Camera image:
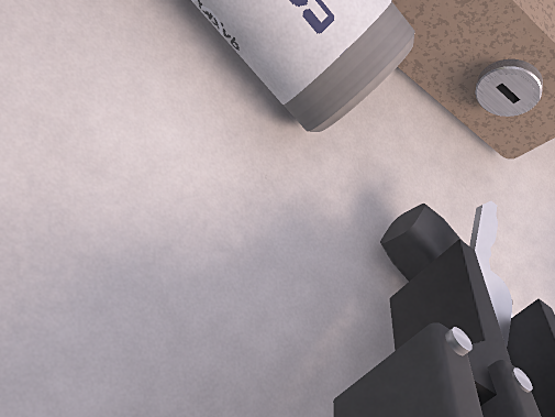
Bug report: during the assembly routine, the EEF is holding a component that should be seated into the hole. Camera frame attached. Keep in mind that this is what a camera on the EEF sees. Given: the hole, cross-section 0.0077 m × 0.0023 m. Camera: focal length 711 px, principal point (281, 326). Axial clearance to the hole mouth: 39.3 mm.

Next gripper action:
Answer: It's lined up and straight, so guide it straight in.
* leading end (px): (491, 204)
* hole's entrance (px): (508, 93)
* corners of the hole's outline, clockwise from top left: (495, 87), (502, 82), (520, 99), (513, 103)
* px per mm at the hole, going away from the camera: 2.9
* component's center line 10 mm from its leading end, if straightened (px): (485, 236)
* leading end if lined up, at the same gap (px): (490, 204)
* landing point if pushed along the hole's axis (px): (508, 93)
